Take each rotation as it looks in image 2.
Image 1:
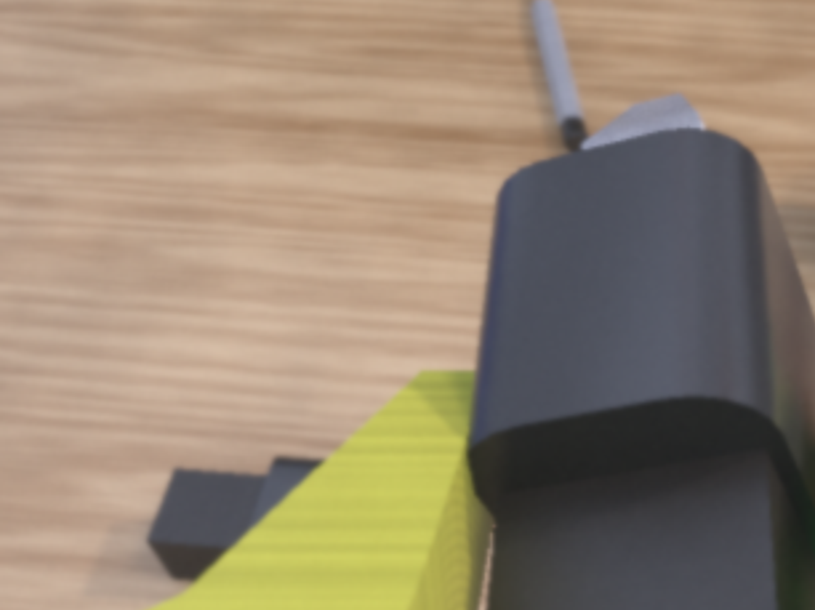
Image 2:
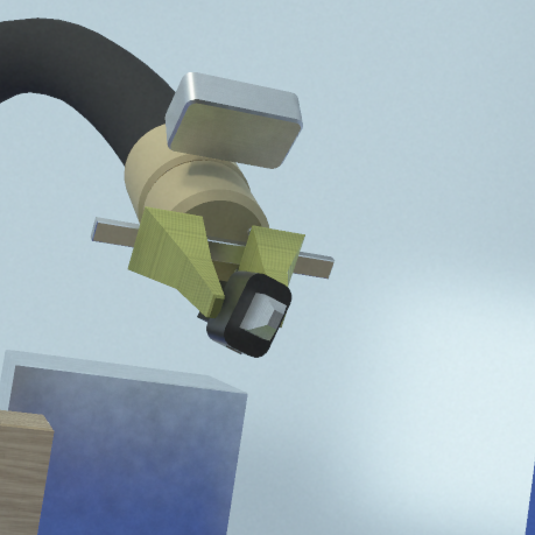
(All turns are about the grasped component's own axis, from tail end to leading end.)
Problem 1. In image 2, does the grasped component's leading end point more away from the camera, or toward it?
toward
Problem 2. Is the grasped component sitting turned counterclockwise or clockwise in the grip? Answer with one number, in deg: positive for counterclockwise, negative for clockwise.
-18
